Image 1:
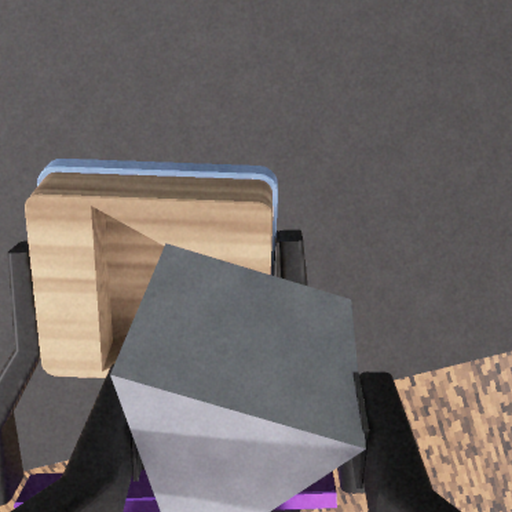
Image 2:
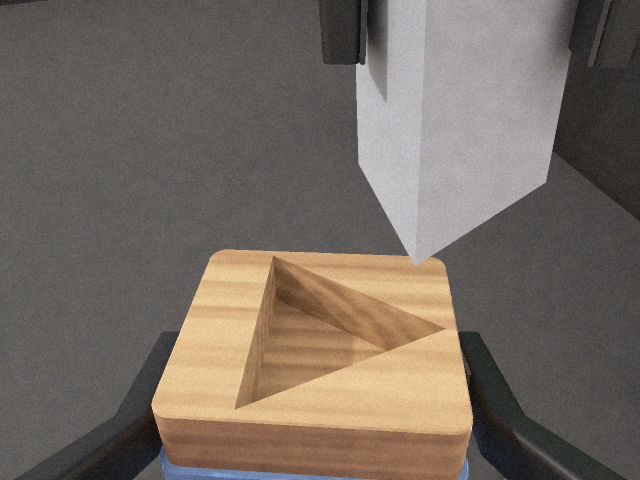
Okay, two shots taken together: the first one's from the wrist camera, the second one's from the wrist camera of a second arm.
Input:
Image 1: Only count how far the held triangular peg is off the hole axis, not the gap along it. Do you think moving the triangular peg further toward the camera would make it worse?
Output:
Yes
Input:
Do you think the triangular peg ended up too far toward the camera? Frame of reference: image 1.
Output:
Yes
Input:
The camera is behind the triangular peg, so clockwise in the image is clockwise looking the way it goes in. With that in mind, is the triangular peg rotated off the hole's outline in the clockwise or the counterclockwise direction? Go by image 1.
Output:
It's rotated off in the counterclockwise direction.
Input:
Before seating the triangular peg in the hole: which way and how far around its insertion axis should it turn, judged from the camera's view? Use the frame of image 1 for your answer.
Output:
clockwise 14.9°
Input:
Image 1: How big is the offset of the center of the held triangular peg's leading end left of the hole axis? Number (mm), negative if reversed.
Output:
-23.2
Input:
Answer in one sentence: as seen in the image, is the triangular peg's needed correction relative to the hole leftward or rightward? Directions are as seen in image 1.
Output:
Its needed correction is leftward.
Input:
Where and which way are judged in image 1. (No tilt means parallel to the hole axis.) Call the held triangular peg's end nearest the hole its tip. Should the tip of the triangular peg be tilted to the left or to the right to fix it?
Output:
The tip should be tilted to the left.
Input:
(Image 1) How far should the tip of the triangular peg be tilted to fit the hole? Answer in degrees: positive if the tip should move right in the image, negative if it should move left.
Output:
-3.0°
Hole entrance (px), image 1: (151, 295)
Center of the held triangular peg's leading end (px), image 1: (243, 317)
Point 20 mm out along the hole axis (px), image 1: (139, 335)
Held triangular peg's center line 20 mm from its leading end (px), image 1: (235, 368)
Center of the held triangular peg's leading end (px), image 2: (438, 198)
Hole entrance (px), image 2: (319, 322)
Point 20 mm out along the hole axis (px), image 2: (317, 253)
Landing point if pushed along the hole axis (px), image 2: (425, 296)
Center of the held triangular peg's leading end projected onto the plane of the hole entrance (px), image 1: (246, 262)
